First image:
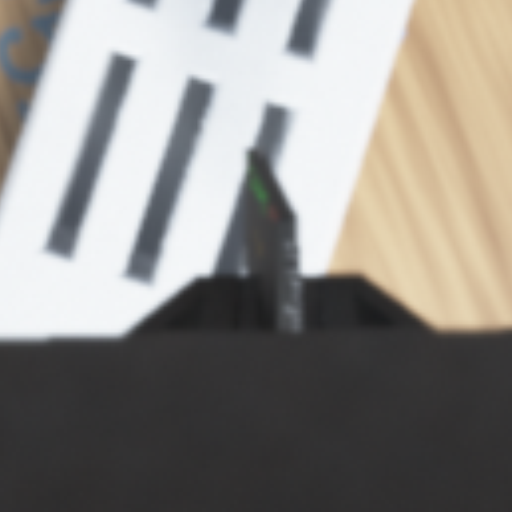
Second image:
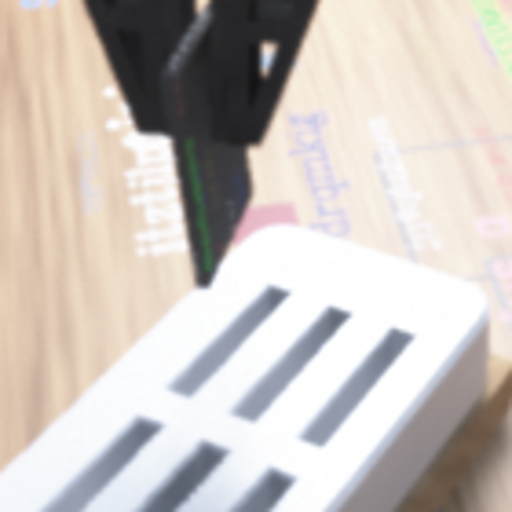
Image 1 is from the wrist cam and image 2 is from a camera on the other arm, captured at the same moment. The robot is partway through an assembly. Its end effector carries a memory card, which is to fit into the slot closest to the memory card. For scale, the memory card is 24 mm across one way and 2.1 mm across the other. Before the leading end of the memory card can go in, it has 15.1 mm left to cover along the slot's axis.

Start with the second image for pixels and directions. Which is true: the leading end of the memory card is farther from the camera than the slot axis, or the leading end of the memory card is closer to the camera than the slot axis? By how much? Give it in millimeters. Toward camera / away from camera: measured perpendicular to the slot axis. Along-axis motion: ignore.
Farther, 2.4 mm
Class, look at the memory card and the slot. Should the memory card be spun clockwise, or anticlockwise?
clockwise
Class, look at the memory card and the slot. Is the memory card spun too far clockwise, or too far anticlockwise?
anticlockwise
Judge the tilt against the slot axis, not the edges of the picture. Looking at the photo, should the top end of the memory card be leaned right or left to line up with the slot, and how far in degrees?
Right, 5°
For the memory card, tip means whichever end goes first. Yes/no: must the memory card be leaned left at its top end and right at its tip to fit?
no
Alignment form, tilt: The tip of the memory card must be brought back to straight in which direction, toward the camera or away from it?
The tip must be brought back 3° away from the camera.
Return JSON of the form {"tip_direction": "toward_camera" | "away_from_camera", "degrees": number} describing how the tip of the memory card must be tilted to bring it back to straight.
{"tip_direction": "away_from_camera", "degrees": 3}
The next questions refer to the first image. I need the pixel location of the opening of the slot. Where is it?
[249, 203]
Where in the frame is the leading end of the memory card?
[254, 253]
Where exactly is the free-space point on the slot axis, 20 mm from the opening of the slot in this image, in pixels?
[249, 242]
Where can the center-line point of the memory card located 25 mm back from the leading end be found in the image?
[281, 327]
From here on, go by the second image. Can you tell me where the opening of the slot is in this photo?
[231, 338]
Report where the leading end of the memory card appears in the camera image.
[226, 240]
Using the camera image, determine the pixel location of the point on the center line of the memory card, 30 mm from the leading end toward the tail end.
[195, 47]
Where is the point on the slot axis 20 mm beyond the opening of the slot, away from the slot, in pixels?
[223, 221]
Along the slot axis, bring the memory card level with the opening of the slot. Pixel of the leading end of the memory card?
[232, 327]
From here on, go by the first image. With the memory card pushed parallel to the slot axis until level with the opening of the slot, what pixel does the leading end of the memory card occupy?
[253, 223]
